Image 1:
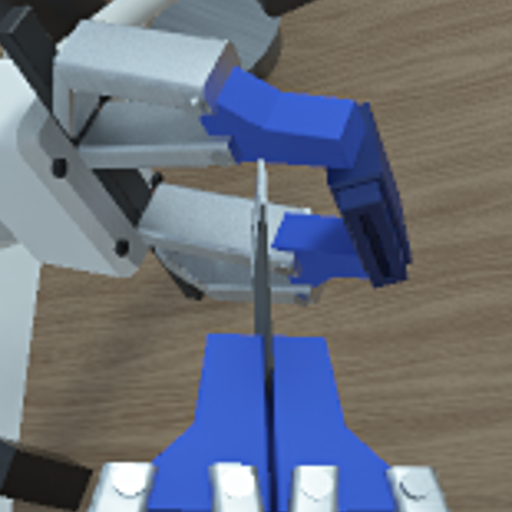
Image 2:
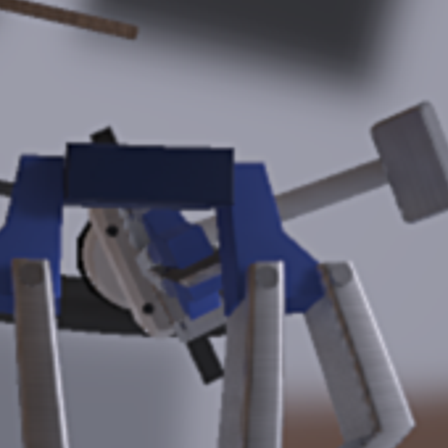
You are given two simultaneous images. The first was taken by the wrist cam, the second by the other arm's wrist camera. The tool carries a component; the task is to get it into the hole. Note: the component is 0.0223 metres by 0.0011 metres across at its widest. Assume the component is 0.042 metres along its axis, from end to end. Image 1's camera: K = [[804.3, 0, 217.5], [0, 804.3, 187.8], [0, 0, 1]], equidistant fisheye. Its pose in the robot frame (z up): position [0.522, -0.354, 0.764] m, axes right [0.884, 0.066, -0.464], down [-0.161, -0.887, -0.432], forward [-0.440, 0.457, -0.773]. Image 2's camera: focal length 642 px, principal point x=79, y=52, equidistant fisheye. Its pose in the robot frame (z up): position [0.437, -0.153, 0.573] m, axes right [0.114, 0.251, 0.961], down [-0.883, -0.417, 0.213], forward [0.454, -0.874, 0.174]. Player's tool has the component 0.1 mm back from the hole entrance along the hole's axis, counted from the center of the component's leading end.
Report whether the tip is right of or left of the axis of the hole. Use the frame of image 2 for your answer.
Right
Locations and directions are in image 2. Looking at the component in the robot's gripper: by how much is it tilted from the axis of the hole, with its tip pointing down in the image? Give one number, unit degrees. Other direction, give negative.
0.0
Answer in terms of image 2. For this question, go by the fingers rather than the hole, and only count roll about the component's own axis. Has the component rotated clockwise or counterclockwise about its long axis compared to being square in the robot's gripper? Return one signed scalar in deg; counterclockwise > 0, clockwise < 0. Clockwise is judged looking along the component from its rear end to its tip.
+3.0
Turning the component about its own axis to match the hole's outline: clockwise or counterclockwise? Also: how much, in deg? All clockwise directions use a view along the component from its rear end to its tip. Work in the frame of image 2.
23.4° counterclockwise
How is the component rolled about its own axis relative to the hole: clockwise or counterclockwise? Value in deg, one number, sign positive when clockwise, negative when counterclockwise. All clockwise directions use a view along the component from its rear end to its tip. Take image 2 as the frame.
+23.4
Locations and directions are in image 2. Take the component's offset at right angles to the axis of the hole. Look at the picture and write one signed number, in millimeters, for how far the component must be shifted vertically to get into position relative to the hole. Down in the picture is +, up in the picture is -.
-19.0 mm
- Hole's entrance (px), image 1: x=376, y=248
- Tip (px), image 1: x=257, y=201
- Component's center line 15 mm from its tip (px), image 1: x=259, y=265
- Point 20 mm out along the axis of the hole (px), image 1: x=389, y=330
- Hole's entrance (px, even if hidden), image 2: x=134, y=186
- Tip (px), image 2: x=232, y=265
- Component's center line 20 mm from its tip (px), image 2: x=211, y=263
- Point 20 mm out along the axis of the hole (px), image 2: x=124, y=192
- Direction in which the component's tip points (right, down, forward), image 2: [0.04, -0.29, -0.96]
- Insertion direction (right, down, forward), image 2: [0.04, -0.29, -0.96]
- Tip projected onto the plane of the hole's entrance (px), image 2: x=232, y=265
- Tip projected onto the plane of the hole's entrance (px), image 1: x=257, y=200
